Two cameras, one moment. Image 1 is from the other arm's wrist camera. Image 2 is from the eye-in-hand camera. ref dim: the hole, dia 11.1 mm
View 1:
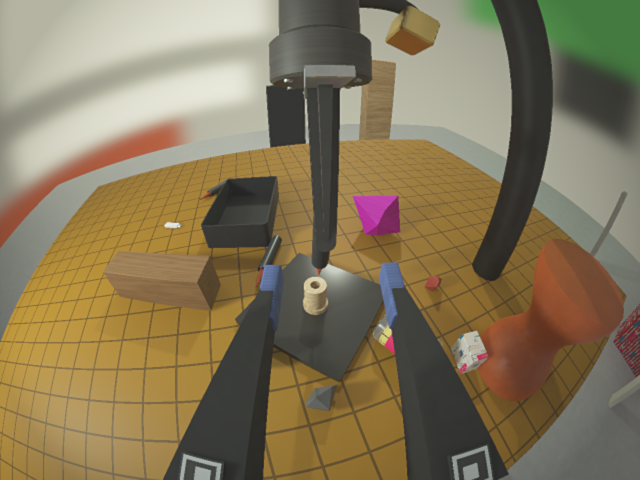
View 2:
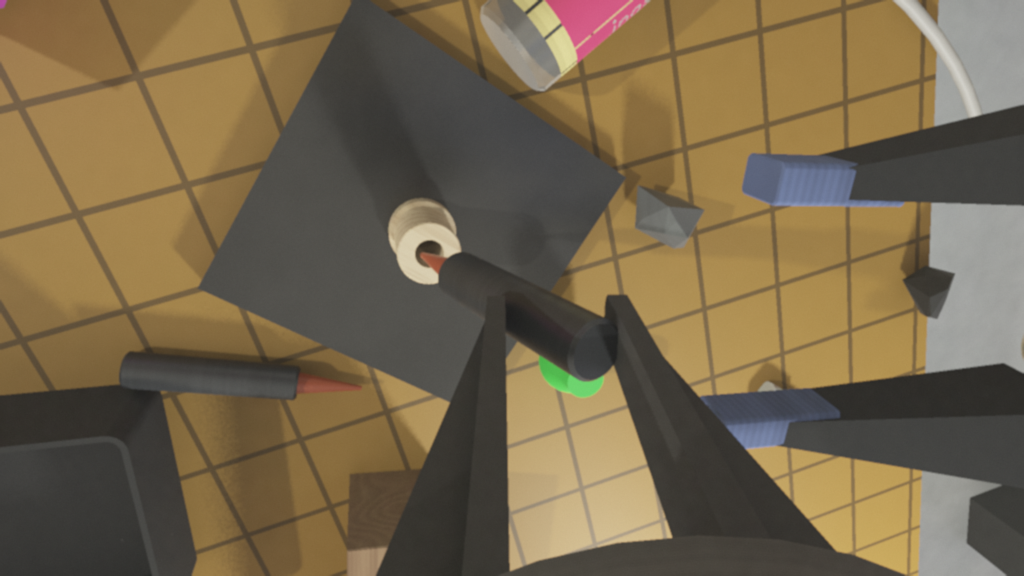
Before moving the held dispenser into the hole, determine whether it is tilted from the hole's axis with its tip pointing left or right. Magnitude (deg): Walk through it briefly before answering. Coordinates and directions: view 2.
Tip at (422, 254)
50 mm back along its center line: (492, 293)
If it were straight, that would be at (437, 305)
The difference has a component of 56.6 px right
At about 3.48 px/mm, that's 56.6 / 3.48 = 16.3 mm
Its back end leans asin(16.3 / 50) = 19° that way, so its tip points left
Answer: left, 19°
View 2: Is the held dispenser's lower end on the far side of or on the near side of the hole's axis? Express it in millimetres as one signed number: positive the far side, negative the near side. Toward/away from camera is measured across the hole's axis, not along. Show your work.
View 2: tip at (422, 254), hole at (429, 254)
View 1: tip at (318, 274), hole at (315, 284)
Let g be the gap along the axis, d the offset away from view 2's camera, and s the offset to the right in view 2
s ≈ -2.5 mm
In view 2 it looks -0.4 mm out along the axis: 0.3 g + 0.95 d + 0.02 s = -0.4
In view 1 it looks 10.7 mm out along the axis: 0.66 g - 0.21 d - 0.73 s = 10.7
Solving: g = 12.1 mm, d = -4.2 mm
Answer: -4.2
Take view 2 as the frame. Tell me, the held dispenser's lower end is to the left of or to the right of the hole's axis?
left
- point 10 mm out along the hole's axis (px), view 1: (315, 278)
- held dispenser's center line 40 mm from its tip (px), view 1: (320, 256)
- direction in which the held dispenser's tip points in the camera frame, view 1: [-0.04, 0.54, 0.84]
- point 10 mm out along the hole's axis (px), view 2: (432, 261)
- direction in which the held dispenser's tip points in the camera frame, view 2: [-0.53, -0.27, 0.81]
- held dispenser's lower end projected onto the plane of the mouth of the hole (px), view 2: (420, 245)
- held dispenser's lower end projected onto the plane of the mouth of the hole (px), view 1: (318, 282)
